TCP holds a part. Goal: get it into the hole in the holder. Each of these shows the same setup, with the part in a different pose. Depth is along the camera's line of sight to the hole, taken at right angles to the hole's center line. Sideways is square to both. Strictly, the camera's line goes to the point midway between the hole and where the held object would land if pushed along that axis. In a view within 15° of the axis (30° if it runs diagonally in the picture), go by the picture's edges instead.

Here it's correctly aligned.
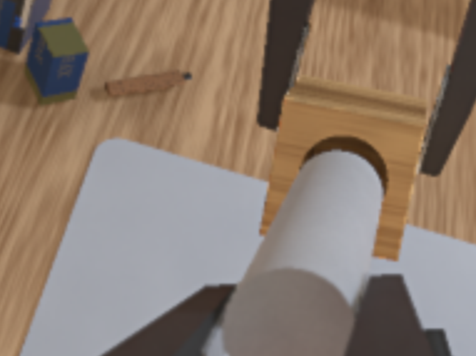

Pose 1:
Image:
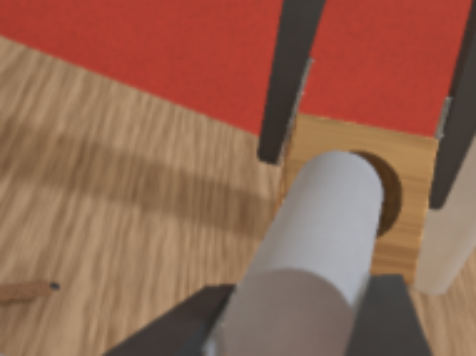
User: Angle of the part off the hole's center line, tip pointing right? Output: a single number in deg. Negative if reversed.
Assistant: 10

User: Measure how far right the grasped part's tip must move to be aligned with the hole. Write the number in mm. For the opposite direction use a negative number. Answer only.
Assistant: 4

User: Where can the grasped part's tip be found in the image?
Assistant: (337, 194)

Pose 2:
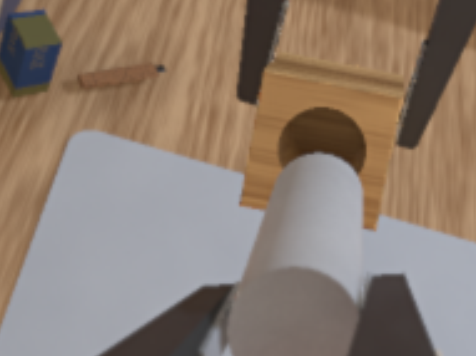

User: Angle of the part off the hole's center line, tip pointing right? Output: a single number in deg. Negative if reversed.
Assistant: -2

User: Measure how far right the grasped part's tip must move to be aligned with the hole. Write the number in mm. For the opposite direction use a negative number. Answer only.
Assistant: -1

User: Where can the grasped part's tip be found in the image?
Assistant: (318, 197)

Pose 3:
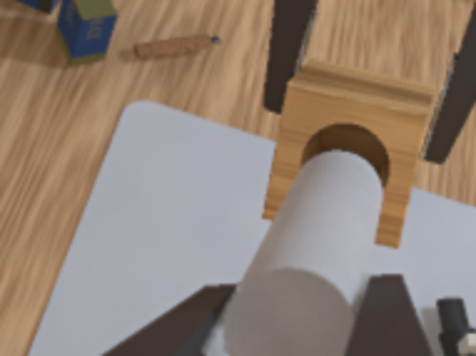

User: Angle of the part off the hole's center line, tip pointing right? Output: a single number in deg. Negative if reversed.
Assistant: -1

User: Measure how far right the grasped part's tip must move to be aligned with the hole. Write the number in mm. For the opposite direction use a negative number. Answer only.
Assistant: -1

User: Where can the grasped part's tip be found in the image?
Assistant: (337, 194)

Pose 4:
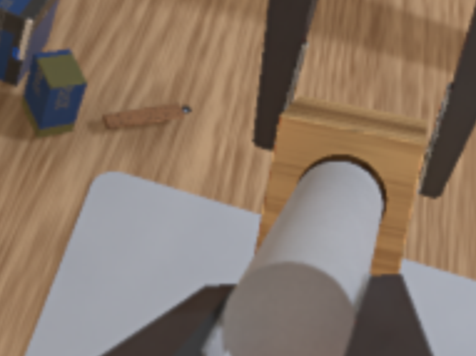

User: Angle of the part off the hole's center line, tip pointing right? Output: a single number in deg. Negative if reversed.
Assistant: 0

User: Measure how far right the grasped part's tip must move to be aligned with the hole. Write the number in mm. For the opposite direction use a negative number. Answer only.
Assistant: 0

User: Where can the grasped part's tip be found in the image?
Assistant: (337, 205)

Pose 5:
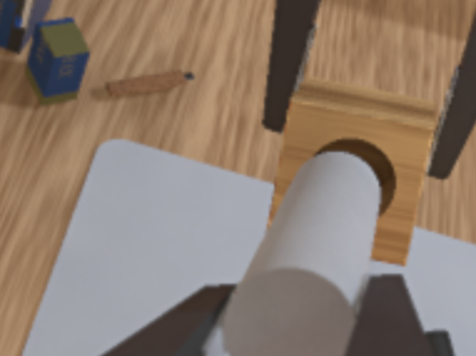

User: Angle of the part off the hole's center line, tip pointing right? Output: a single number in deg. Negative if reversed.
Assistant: 0

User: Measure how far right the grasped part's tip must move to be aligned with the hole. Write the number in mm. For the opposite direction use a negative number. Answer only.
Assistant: 2

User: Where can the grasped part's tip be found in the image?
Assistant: (335, 195)

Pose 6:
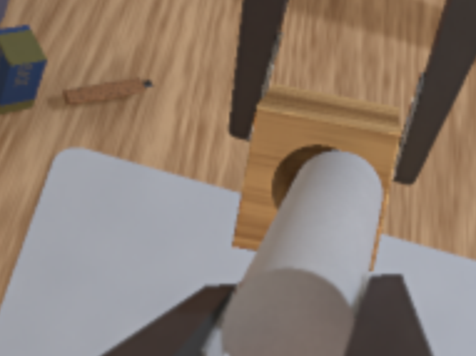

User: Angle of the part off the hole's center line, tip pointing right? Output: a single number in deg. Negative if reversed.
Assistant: 2

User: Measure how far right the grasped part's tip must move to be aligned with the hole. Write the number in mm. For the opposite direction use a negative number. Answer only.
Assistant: -4

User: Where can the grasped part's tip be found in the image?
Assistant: (337, 194)

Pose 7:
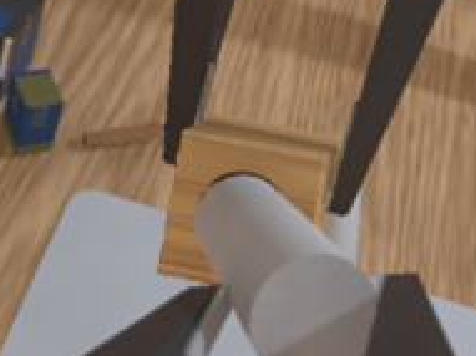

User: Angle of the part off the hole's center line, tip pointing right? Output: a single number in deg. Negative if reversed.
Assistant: -21

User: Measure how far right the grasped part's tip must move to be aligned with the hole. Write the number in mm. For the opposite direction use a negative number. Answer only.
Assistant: -2

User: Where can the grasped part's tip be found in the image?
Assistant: (241, 220)
